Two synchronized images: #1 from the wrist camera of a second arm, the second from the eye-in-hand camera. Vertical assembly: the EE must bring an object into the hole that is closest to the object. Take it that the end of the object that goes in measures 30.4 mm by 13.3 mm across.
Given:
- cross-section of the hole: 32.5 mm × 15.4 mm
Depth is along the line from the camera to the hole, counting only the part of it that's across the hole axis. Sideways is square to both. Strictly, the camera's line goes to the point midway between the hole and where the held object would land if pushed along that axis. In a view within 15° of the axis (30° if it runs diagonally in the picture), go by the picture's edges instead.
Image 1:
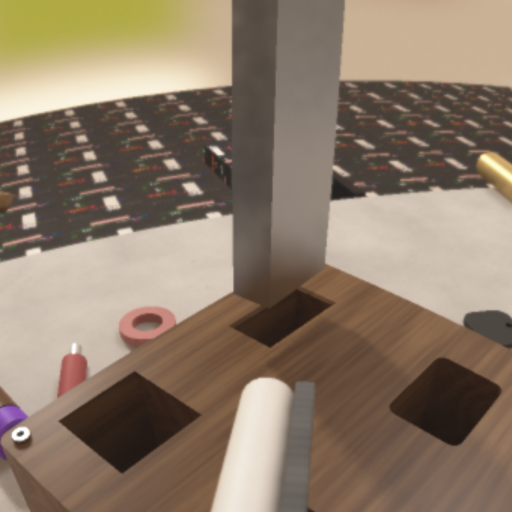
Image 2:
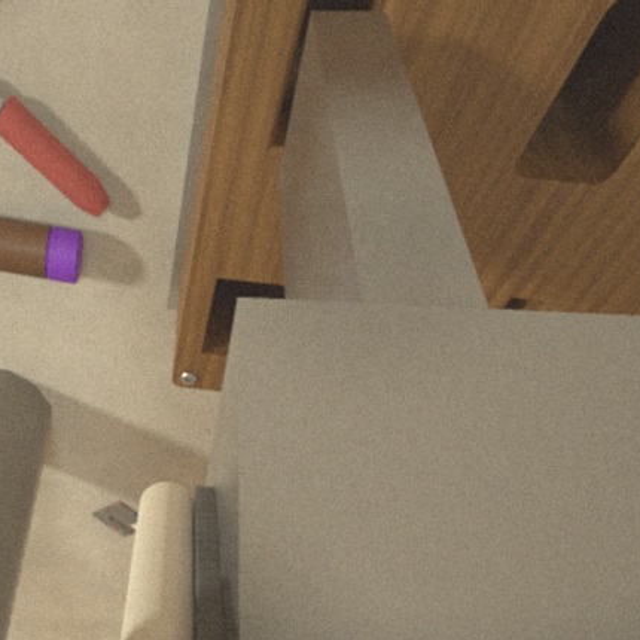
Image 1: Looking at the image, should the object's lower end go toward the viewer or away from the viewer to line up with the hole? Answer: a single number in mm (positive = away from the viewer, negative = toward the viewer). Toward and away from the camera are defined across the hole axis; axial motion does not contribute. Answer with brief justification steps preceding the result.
Image 1: tip at [280, 280], hole at [284, 313]
Image 2: tip at [325, 106], hole at [327, 70]
Let g be the gap along the axis, d the offset away from image 1's camera, and s the offset to the right in image 1
s ≈ -1.7 mm
In image 1 it looks 10.4 mm out along the axis: 0.83 g + 0.56 d = 10.4
In image 2 it looks 5.5 mm out along the axis: 0.37 g - 0.92 d - 0.12 s = 5.5
Solving: g = 12.9 mm, d = -0.6 mm
Final answer: +0.6
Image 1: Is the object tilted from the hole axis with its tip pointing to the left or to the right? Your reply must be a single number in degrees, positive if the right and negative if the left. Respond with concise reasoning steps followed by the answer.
Tip at [280, 280]
50 mm back along its center line: [286, 126]
If it were straight, that would be at [286, 126]
The difference has a component of 0.0 px to the right
At about 3.71 px/mm, that's 0.0 / 3.71 = 0.0 mm
Its back end leans asin(0.0 / 50) = 0° that way
Final answer: 0
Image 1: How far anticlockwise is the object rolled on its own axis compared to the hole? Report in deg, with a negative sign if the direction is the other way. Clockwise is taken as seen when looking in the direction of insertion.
+4
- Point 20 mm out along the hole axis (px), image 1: [287, 260]
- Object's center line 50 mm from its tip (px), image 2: [350, 251]
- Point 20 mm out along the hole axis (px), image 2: [335, 114]
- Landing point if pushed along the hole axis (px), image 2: [320, 78]
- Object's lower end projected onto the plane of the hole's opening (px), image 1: [279, 314]
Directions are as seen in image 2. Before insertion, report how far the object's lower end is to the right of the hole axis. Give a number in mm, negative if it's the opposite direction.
-1.6
